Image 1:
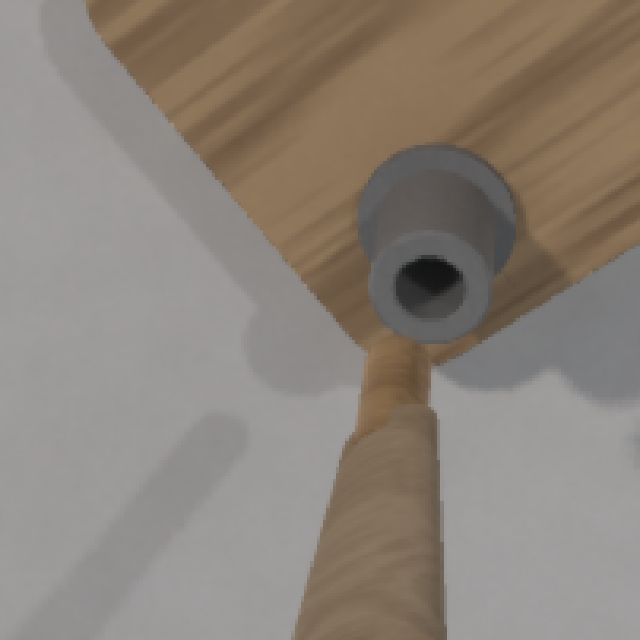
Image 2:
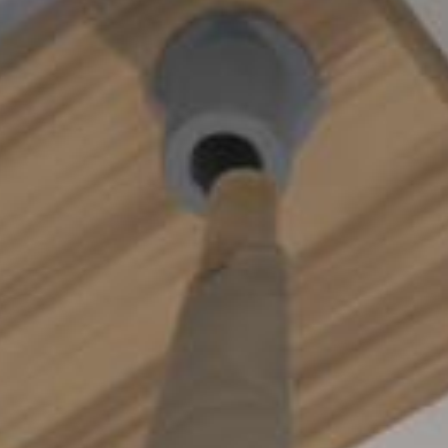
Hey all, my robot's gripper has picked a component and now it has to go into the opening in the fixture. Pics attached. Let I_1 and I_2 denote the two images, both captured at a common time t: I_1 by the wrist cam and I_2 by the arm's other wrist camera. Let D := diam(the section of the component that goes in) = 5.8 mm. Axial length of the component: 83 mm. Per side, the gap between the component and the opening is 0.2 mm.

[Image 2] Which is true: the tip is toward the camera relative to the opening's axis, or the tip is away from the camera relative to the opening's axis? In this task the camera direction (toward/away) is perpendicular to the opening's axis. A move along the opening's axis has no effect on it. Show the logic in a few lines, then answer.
Image 2: tip at [245, 198], opening at [225, 167]
Image 1: tip at [398, 364], opening at [430, 290]
Let g be the gap along the axis, d the offset away from image 2's camera, and s the offset to the right in image 2
s ≈ 2.0 mm
In image 2 it looks 2.2 mm out along the axis: 0.47 g + 0.88 d - 0.01 s = 2.2
In image 1 it looks 6.6 mm out along the axis: 0.45 g - 0.89 d - 0.03 s = 6.6
Solving: g = 9.6 mm, d = -2.6 mm
Final answer: toward

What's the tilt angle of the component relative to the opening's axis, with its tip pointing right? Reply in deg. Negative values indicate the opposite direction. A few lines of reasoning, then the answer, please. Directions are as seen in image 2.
Tip at [245, 198]
30 mm back along its center line: [219, 405]
If it were straight, that would be at [219, 405]
The difference has a component of 0.0 px right
At about 14.29 px/mm, that's 0.0 / 14.29 = 0.0 mm
Its tail end leans asin(0.0 / 30) = 0° that way
Final answer: 0

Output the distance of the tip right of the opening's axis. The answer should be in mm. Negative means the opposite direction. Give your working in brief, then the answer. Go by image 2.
Tip at [245, 198], opening at [225, 167]
Gap along the axis ≈ 9.7 mm
Pushed straight in, it lands at [252, 143]
Its miss has a component of 23.3 px right
Scale that way ≈ 11.8 px/mm
Offset = 23.3 / 11.8 = 2.0 mm
Final answer: 2.0
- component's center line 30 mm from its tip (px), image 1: [375, 555]
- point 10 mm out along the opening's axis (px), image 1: [424, 343]
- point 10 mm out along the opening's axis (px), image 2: [217, 225]
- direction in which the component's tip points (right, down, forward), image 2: [0.01, -0.61, 0.79]
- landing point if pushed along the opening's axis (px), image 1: [405, 313]
